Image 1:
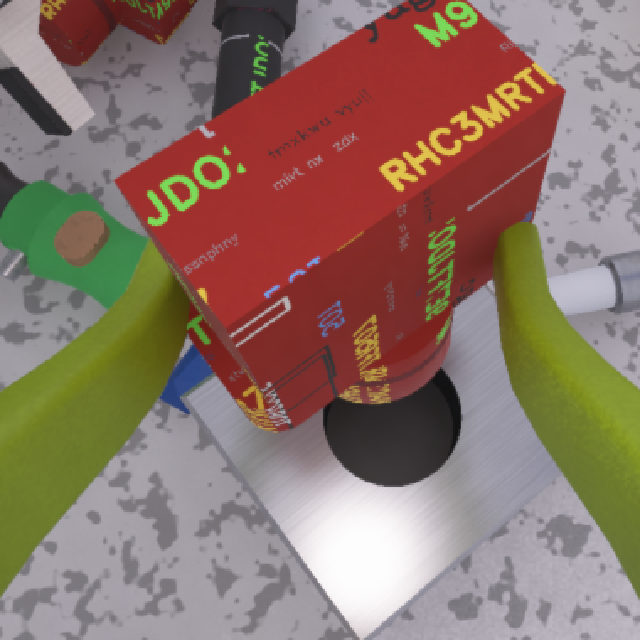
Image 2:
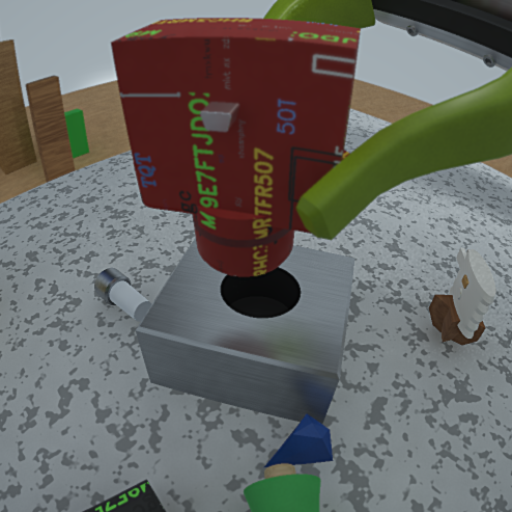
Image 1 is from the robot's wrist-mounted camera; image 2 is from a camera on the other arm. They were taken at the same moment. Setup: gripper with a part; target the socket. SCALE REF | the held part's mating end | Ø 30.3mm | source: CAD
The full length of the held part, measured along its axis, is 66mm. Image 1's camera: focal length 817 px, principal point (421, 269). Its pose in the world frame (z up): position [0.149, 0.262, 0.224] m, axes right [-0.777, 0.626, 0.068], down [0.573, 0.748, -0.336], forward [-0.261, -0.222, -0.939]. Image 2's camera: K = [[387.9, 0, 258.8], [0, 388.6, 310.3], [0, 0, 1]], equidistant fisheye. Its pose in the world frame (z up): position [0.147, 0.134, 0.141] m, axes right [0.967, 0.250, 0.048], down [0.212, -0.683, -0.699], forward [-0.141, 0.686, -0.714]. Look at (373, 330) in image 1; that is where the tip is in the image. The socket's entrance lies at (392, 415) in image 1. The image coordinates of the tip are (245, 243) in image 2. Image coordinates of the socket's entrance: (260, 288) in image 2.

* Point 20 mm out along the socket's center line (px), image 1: (396, 398)
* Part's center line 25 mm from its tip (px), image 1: (366, 276)
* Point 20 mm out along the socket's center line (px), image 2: (263, 246)
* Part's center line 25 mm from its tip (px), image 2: (243, 175)
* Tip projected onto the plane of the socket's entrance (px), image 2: (243, 308)
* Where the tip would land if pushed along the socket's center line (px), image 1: (372, 364)

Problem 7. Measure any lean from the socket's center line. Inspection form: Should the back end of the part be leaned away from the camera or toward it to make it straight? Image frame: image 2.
The back end should be leaned 7° away from the camera.

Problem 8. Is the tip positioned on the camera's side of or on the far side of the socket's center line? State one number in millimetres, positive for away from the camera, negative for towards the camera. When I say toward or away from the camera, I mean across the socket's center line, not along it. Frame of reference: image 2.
-11

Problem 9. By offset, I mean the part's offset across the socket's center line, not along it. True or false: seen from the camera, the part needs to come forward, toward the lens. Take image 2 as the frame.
False

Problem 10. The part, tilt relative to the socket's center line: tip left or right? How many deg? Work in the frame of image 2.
2 degrees right

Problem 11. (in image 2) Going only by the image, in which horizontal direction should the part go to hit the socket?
Rightward

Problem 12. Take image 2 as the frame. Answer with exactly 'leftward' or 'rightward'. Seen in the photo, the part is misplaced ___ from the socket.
leftward
